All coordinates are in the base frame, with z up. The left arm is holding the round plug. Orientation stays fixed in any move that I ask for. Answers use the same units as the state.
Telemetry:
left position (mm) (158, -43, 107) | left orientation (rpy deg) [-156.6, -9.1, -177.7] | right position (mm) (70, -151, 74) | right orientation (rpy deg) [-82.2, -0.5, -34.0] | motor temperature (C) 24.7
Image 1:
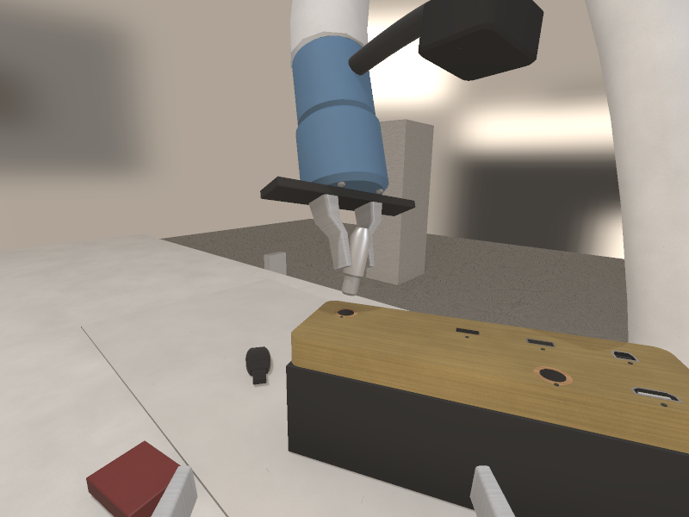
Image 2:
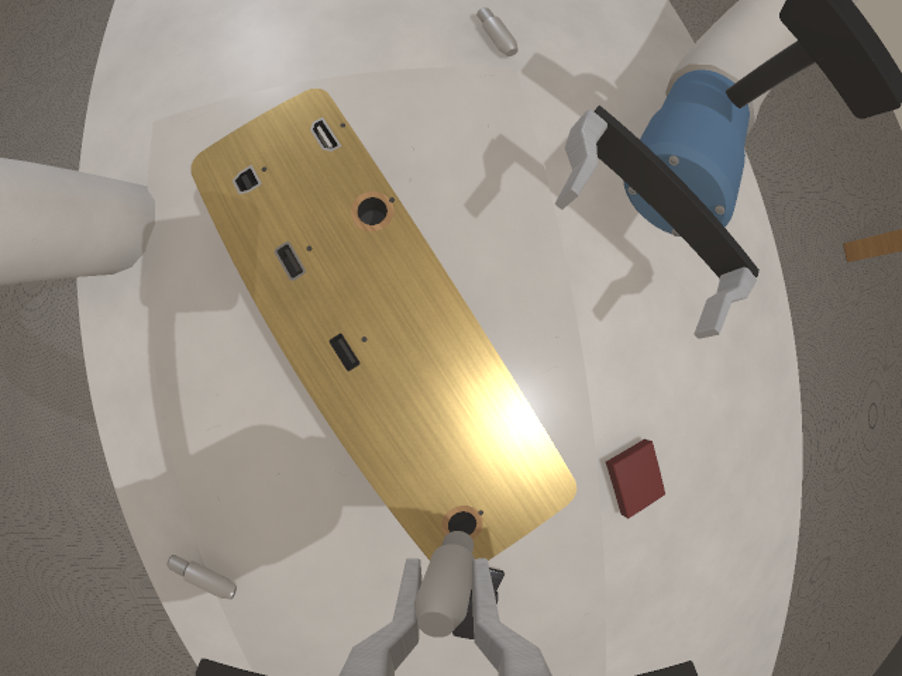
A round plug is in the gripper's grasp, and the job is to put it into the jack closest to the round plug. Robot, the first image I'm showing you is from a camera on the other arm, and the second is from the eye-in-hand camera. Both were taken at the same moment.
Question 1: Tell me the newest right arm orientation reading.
[-82.2, -0.5, -34.0]
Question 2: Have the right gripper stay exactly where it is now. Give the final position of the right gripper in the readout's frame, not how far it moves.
(70, -151, 74)
